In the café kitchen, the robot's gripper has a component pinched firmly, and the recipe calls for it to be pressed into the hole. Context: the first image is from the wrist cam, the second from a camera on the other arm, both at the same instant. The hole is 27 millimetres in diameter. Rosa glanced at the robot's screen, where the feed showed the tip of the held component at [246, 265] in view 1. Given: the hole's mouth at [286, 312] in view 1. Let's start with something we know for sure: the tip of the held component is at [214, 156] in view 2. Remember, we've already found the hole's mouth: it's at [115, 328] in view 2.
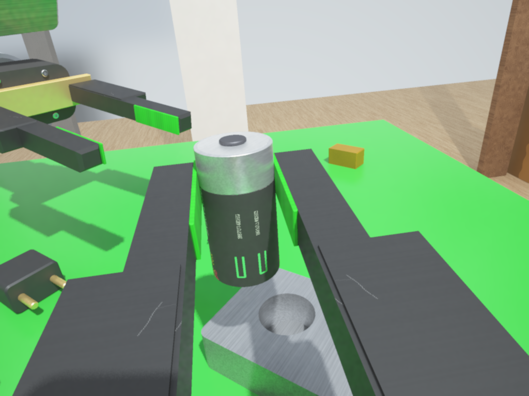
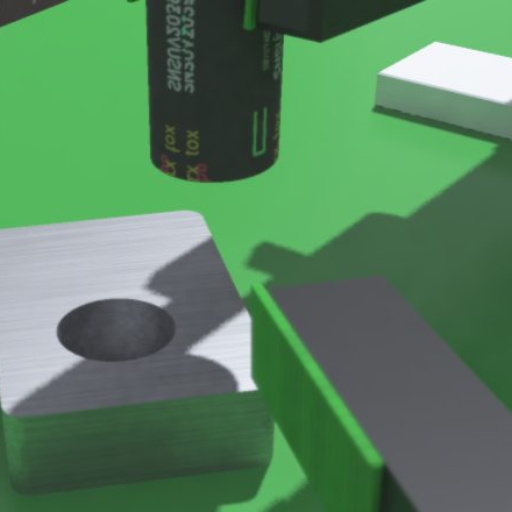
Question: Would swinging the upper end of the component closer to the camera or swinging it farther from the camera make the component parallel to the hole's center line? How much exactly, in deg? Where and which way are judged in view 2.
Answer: 0°
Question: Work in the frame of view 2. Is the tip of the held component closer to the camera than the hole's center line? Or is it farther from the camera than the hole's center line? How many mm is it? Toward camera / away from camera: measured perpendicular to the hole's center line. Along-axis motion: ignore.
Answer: 0 mm
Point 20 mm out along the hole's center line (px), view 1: [284, 279]
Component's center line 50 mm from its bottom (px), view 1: [232, 142]
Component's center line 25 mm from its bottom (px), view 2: [215, 32]
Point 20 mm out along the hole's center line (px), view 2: [112, 249]
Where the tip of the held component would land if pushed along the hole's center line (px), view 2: [211, 328]
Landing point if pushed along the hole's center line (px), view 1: [254, 340]
